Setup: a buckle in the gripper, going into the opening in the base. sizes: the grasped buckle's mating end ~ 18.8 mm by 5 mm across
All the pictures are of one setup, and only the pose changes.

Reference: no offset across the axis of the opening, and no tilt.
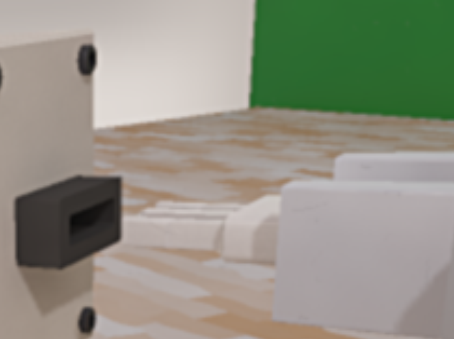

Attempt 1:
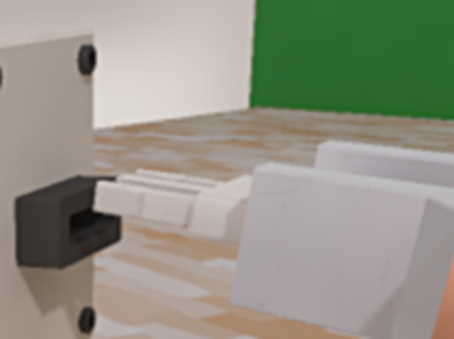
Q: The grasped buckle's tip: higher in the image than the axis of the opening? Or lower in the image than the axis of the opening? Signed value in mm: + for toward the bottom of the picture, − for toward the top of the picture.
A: -5.9

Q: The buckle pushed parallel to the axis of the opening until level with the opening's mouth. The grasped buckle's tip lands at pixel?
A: x=83, y=188

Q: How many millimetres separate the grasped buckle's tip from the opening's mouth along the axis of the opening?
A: 7.0 mm

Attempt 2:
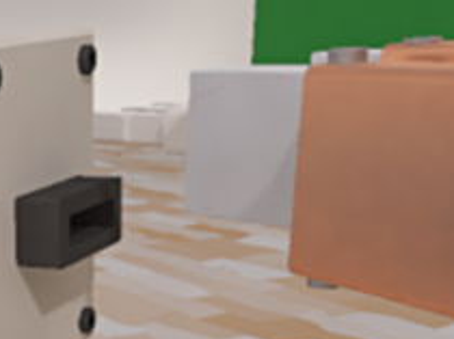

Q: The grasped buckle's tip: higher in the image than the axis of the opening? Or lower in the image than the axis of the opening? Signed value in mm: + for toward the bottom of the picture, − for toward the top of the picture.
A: -18.5

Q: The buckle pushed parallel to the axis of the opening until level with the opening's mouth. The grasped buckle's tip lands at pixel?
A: x=106, y=120

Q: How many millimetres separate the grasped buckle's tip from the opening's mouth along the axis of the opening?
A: 4.1 mm

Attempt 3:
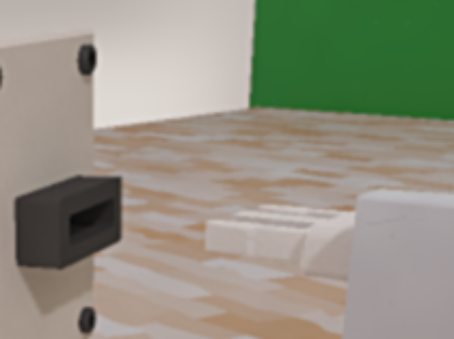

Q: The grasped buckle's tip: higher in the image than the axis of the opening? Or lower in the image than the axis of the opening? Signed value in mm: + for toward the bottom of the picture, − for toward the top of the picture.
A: 0.0

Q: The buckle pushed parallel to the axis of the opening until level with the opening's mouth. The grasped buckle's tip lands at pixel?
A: x=77, y=220

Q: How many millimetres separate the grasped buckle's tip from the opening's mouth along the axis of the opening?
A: 29.9 mm

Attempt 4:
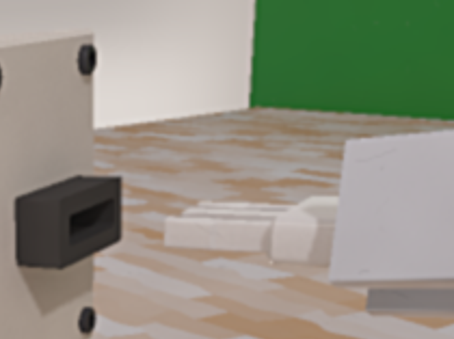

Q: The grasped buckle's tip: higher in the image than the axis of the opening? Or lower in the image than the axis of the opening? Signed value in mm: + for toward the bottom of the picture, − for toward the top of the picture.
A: -0.2

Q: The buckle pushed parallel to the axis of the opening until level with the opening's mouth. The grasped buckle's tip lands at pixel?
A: x=92, y=220

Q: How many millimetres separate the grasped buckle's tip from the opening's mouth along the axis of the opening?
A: 18.2 mm

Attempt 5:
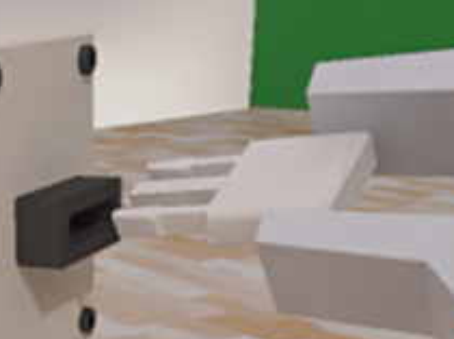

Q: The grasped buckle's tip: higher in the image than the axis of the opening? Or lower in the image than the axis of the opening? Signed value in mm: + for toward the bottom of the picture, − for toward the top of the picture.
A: -4.3

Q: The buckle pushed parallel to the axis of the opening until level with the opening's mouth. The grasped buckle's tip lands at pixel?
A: x=101, y=198

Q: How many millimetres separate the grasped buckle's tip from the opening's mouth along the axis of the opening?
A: 6.9 mm

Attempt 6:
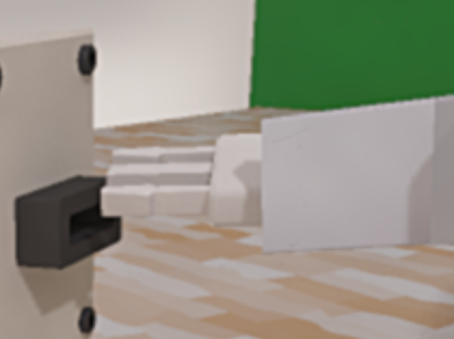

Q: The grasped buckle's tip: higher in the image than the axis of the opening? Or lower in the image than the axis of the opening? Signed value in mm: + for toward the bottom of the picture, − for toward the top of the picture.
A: -7.3

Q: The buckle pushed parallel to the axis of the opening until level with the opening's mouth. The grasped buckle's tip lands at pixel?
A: x=92, y=181

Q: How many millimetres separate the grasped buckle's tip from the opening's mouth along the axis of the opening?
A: 3.2 mm

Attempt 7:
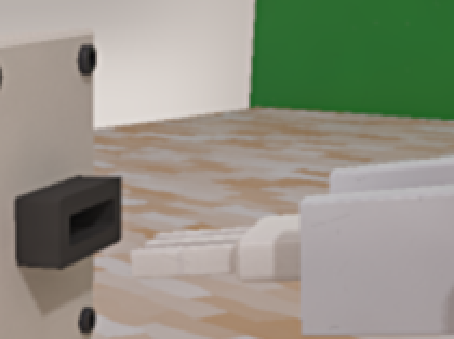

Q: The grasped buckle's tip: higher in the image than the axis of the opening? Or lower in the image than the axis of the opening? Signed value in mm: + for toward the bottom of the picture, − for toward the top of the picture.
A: 5.9

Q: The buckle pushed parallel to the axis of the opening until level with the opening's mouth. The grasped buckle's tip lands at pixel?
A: x=92, y=252

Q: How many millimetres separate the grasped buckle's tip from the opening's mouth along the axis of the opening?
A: 11.0 mm
